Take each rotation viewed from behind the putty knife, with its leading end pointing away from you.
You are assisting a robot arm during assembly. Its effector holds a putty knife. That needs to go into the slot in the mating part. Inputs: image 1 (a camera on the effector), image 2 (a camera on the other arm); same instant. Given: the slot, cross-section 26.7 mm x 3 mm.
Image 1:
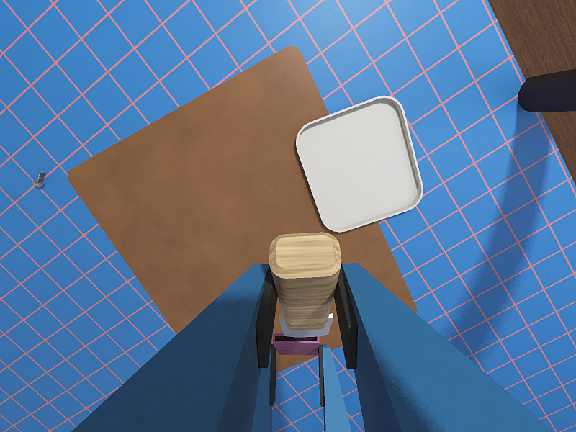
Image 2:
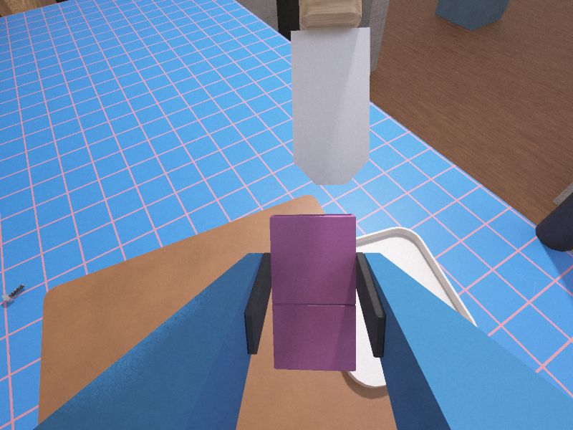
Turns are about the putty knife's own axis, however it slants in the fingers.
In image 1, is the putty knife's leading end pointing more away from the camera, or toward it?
away
